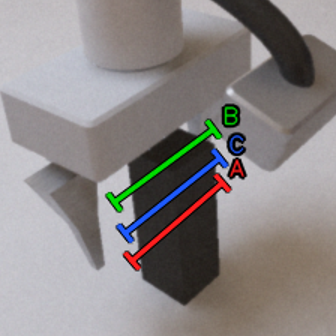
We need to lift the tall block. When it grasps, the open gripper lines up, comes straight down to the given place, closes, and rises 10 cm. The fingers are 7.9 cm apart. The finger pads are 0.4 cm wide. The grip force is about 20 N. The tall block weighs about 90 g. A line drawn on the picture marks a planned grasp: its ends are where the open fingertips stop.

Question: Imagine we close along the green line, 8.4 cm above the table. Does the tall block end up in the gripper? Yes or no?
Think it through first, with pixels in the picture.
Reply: Open fingertips: [114, 202] and [213, 129]
Way in: clear.
The fingers overlap it by 1.1 cm from their tips.
Width at the pads: 3.1 cm
Once gripped, the pads press on it head-on.
Weight: about 90 g
Center of mass: [176, 215], 0.2 cm horizontally from the middle of where it's gripped
The pads can hold that.
Answer: Yes
